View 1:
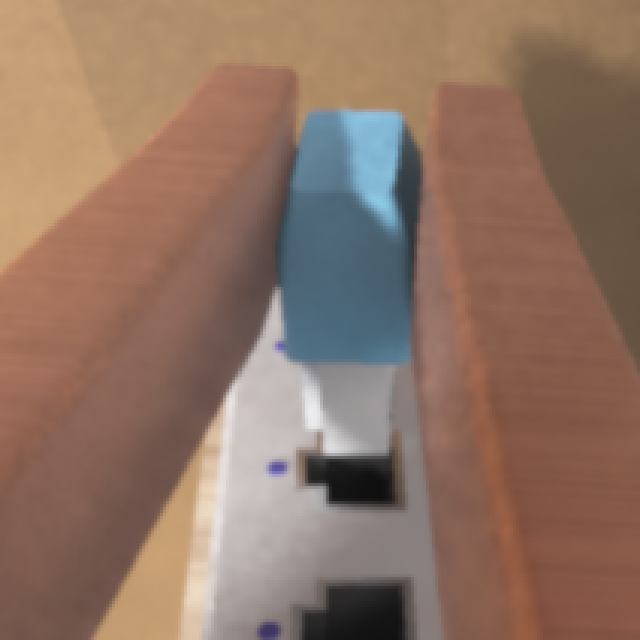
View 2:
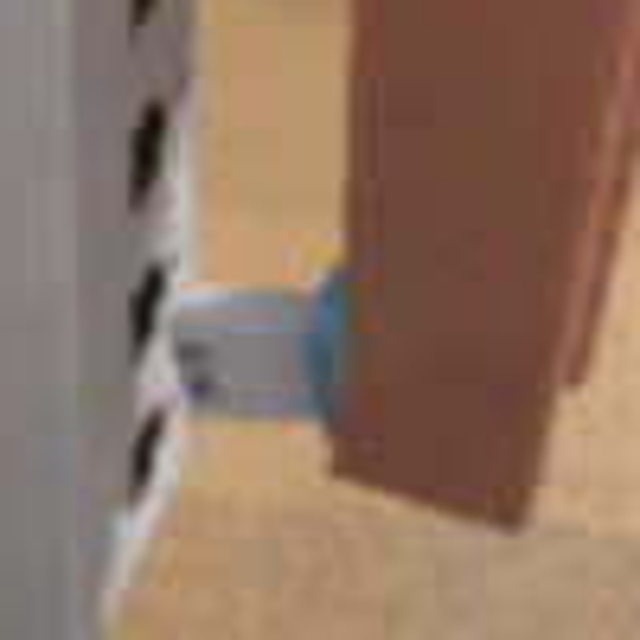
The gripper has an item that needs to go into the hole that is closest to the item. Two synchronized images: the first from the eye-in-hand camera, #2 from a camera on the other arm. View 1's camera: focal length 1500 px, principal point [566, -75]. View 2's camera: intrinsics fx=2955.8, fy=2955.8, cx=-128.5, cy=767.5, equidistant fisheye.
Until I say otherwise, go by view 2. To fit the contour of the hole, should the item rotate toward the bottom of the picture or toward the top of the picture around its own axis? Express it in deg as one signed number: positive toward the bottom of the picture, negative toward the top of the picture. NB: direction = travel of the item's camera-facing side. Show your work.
Across its tip, its midline runs from [173, 308] to [197, 397]
Matched to the hole, that would run from [171, 313] to [199, 392]
So it's rolled about 7° toward the top of the picture
So: 7
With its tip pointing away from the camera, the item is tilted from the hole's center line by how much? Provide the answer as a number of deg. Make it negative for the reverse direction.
9
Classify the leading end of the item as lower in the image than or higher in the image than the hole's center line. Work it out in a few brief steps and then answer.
Tip at [185, 353], hole at [144, 316]
Gap along the axis ≈ 4.4 mm
Pushed straight in, it lands at [144, 340]
Its miss has a component of 22.9 px toward the bottom of the picture
Scale that way ≈ 10.01 px/mm
Offset = 22.9 / 10.01 = 2.3 mm
So: lower
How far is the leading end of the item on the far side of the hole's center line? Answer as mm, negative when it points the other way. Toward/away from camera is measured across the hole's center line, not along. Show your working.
View 2: tip at [185, 353], hole at [144, 316]
View 1: tip at [362, 410], hole at [360, 469]
Let g be the gap along the axis, d the offset away from view 2's camera, and s the offset downward in view 2
s ≈ 2.3 mm
In view 2 it looks 5.0 mm out along the axis: 0.97 g + 0.23 d = 5.0
In view 1 it looks -0.2 mm across the axis (right is positive): -0.67 d + 0.74 s = -0.2
Solving: g = 4.5 mm, d = 2.8 mm
So: 2.8
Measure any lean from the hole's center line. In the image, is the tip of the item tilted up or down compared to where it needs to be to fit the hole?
down
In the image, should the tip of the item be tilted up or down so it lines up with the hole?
up
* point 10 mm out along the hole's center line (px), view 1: [366, 383]
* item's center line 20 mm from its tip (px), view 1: [355, 270]
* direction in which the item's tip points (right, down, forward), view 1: [-0.03, 0.86, 0.52]
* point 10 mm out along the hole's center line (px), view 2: [239, 345]
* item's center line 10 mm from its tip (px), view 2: [280, 356]
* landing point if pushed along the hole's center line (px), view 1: [359, 448]
